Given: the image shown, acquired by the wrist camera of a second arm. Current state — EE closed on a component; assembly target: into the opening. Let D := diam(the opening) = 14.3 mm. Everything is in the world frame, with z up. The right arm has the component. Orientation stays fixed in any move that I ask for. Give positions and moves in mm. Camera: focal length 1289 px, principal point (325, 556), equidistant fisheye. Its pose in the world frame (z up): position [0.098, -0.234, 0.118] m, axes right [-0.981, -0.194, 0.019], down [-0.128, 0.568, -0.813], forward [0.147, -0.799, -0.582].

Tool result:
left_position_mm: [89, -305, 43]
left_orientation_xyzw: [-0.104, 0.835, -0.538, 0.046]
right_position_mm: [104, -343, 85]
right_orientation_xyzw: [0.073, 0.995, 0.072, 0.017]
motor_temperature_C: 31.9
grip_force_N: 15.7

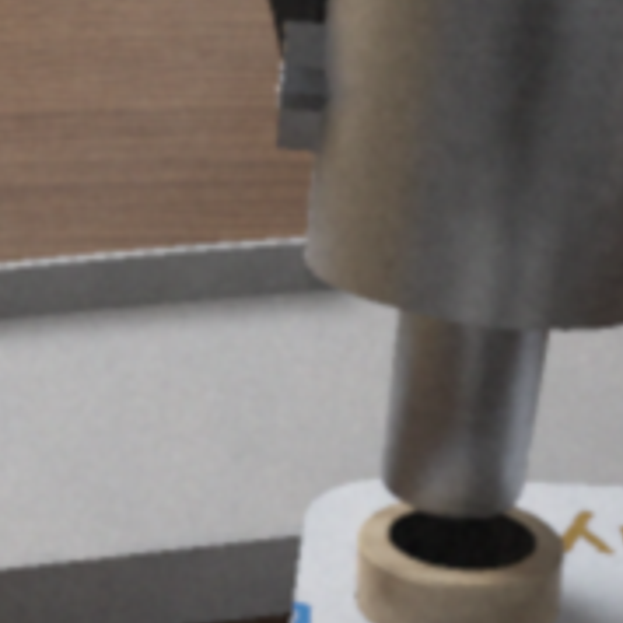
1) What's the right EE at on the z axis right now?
85
